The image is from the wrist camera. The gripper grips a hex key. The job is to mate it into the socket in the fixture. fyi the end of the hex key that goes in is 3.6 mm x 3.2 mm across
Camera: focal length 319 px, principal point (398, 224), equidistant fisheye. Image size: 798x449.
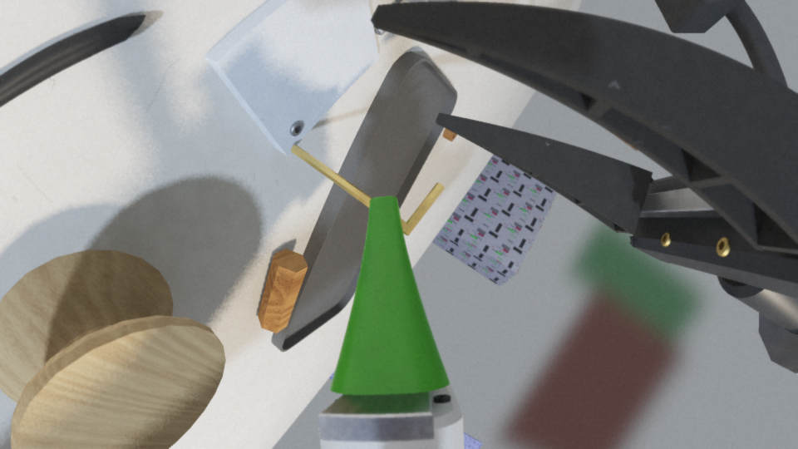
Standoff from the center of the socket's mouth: 0.02 cm
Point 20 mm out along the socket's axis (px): (333, 150)
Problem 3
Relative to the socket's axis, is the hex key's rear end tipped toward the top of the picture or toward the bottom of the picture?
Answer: Down
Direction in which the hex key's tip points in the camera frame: [-0.79, -0.57, 0.22]
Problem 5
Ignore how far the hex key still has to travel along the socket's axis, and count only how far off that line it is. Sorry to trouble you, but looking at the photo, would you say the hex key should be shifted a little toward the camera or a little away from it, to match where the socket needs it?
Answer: toward
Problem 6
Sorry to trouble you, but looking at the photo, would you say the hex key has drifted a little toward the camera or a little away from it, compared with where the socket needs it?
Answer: away
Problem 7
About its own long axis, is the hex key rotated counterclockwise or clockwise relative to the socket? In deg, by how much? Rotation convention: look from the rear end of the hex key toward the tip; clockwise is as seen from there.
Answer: Unclear from this view: somewhere between 14° clockwise and 30° counterclockwise. A closer look or another angle would help.
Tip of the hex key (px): (293, 148)
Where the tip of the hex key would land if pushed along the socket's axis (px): (293, 147)
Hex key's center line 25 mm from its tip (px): (336, 178)
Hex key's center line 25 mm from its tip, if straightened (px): (337, 176)
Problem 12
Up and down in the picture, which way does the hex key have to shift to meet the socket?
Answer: Up
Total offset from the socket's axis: 0.85 cm
